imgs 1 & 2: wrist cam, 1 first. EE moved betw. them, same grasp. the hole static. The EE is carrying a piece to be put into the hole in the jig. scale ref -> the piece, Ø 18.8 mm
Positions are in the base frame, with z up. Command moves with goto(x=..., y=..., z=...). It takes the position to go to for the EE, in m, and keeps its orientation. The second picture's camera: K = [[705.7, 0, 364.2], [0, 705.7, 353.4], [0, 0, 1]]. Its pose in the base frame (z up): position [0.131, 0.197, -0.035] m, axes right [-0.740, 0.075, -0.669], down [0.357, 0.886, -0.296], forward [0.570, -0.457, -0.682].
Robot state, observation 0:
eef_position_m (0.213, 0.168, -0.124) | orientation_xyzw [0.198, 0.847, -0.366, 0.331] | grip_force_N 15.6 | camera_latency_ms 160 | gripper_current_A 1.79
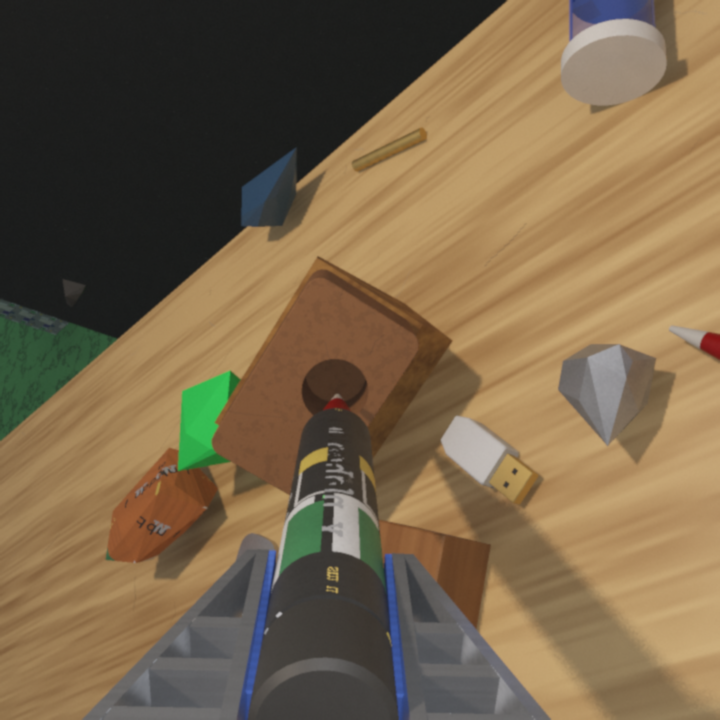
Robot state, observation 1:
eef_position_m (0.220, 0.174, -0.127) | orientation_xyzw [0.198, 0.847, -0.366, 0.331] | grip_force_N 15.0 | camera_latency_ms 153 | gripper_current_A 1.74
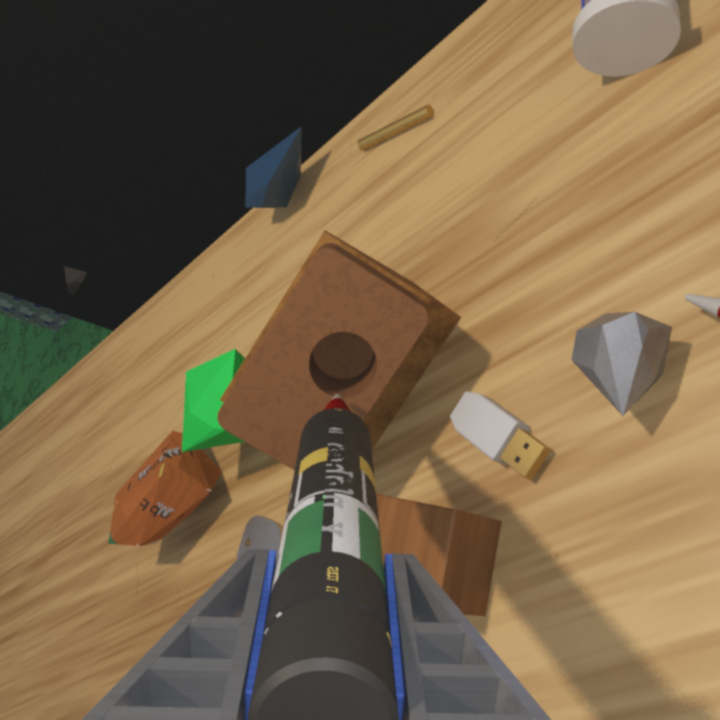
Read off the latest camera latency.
153 ms
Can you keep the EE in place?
goto(x=0.220, y=0.174, z=-0.127)
